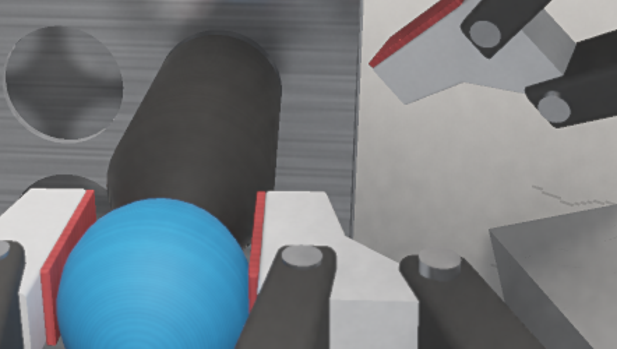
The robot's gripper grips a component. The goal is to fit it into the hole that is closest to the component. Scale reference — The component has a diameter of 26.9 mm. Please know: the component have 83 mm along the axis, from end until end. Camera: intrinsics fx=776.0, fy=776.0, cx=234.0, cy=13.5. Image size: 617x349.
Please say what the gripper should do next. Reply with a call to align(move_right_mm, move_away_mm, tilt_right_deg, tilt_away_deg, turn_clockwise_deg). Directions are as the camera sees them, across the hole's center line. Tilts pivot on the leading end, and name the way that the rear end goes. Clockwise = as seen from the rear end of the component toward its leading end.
align(0.0, 0.0, 0, -1, 0)
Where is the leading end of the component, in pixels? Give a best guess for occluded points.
(217, 94)
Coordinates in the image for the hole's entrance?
(219, 90)
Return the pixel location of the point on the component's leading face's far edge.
(201, 148)
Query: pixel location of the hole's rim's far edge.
(202, 145)
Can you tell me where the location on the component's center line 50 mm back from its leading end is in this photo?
(182, 212)
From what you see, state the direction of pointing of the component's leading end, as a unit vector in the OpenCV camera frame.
[0.09, -0.25, 0.96]
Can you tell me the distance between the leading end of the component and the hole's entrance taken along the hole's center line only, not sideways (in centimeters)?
0.29 cm
